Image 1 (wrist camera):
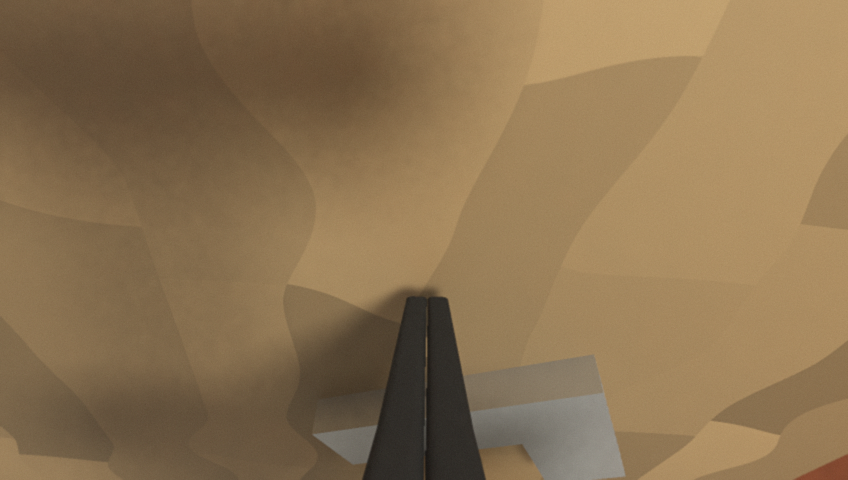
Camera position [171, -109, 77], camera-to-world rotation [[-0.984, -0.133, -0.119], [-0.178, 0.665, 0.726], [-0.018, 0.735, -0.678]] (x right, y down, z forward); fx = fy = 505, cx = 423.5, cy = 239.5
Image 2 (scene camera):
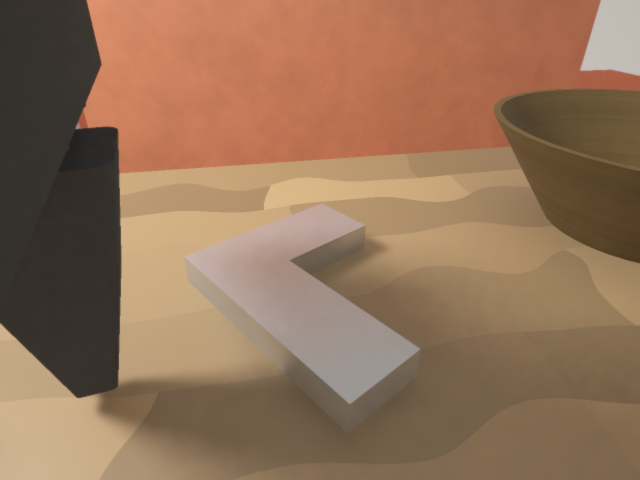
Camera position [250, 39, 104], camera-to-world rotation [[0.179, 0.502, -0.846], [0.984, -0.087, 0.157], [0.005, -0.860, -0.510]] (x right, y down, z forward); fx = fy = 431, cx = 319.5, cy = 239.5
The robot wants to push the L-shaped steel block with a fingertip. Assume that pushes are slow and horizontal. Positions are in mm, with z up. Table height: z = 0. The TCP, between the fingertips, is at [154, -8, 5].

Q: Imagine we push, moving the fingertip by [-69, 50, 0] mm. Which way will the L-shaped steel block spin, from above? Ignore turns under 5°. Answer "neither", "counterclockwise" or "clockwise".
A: clockwise
